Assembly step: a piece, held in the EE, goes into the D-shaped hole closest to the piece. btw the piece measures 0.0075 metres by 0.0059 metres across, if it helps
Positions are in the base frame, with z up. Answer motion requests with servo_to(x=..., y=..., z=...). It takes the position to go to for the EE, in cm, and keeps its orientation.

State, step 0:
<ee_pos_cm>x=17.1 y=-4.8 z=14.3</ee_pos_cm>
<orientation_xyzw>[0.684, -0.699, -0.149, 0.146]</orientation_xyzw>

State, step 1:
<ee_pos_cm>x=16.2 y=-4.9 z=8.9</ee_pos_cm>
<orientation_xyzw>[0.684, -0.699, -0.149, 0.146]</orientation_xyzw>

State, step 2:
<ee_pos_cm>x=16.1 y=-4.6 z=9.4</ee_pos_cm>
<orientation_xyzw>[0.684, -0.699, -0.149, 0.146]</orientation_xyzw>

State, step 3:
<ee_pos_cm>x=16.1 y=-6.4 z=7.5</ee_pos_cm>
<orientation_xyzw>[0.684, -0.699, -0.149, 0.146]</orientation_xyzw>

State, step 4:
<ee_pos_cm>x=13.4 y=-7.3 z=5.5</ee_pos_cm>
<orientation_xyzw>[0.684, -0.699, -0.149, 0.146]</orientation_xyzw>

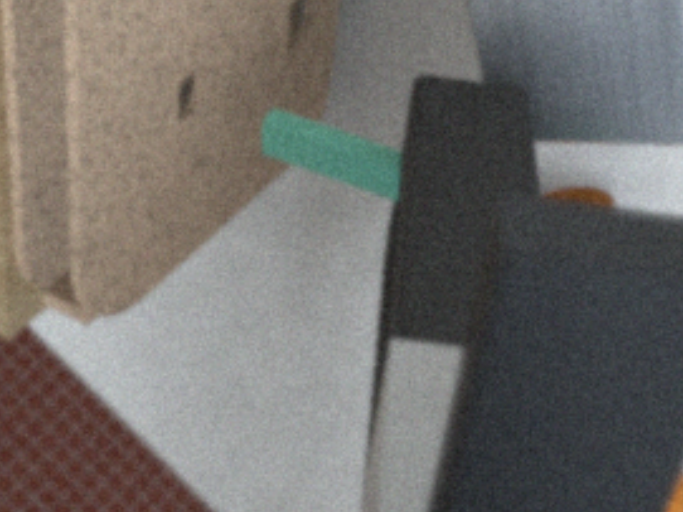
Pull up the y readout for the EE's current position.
-7.3
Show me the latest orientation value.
[0.684, -0.699, -0.149, 0.146]
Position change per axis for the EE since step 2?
x=-2.7 y=-2.7 z=-3.9
